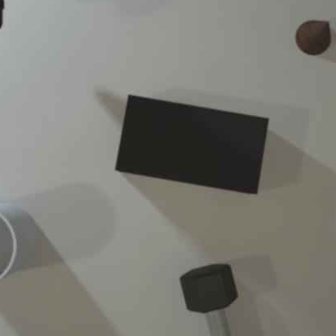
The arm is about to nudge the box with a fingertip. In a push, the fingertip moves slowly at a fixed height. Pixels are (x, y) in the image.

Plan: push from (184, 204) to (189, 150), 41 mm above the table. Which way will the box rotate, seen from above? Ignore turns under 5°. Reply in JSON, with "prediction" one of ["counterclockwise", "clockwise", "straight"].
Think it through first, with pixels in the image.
In the image, it goes mostly up.
The center of mass is at (191, 146).
The push's line passes through the center of mass.
Pushing up, through the center of mass, slides it with almost no turn.
Answer: {"prediction": "straight"}
